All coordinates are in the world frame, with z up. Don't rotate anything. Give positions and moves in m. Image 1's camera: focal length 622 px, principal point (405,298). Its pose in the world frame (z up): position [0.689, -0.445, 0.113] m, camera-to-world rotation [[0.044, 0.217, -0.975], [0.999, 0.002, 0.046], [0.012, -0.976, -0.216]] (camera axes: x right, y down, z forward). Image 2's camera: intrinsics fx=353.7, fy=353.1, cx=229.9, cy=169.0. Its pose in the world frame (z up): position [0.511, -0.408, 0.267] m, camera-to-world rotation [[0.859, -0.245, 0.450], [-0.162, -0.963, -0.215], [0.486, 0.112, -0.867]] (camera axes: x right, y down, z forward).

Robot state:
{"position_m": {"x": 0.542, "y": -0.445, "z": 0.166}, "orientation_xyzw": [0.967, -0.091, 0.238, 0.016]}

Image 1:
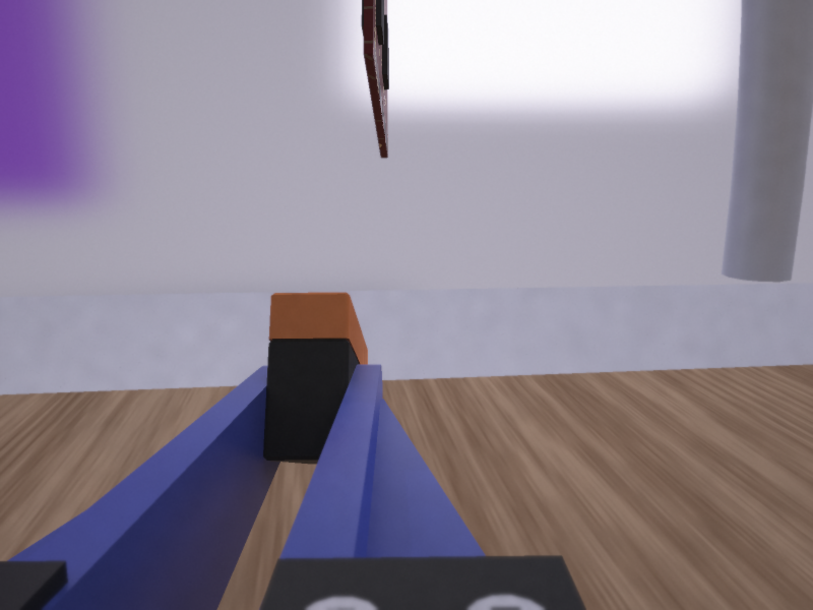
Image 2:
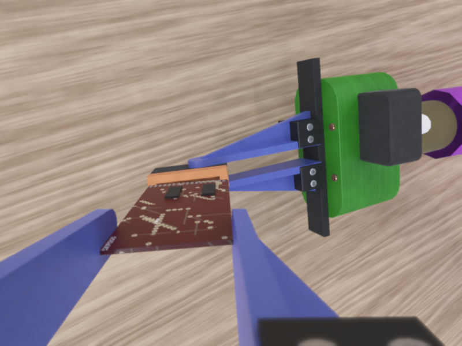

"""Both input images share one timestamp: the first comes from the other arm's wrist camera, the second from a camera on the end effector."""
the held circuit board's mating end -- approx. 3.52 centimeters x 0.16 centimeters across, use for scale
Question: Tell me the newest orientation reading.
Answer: [0.967, -0.091, 0.238, 0.016]
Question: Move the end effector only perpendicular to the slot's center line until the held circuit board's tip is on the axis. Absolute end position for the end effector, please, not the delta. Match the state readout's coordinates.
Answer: {"x": 0.537, "y": -0.454, "z": 0.163}
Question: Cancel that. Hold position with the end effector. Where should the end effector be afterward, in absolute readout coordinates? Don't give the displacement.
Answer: {"x": 0.542, "y": -0.445, "z": 0.166}
